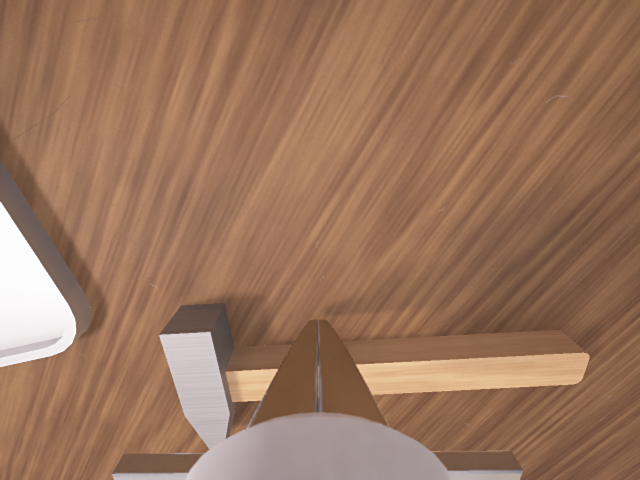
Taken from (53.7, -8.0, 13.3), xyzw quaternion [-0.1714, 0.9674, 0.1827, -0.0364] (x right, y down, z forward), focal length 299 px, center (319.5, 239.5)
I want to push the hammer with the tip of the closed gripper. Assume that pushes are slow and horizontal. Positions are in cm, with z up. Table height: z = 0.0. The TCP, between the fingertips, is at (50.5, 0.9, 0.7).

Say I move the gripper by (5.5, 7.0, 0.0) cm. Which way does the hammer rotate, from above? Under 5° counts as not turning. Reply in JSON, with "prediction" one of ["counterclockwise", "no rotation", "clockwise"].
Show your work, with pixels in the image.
The push goes from (318, 323) to (183, 393).
In the image, it goes mostly left.
The center of mass is at (232, 373). Projected to the push's height, it's at (234, 367).
The push's line passes through the center of mass.
Pushing left, through the center of mass, slides it with almost no turn.
Answer: {"prediction": "no rotation"}
